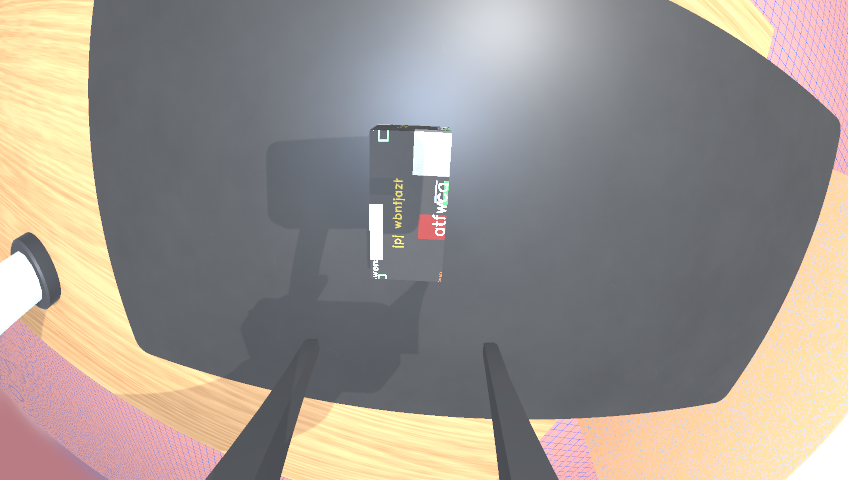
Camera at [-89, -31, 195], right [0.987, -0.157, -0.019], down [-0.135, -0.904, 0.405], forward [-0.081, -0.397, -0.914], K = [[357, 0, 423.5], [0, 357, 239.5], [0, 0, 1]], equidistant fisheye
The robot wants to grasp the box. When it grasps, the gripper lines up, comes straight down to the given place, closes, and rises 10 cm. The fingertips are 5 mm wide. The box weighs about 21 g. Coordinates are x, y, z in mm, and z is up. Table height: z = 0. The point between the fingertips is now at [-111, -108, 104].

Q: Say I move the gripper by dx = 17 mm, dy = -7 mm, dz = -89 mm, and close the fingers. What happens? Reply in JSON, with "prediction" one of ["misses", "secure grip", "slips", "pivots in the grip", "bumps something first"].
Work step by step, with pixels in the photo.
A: Open fingertips: [393, 245] and [493, 246]
Their height above the table: 15 mm
Way in: a finger hits the box at [391, 259].
Answer: {"prediction": "bumps something first"}
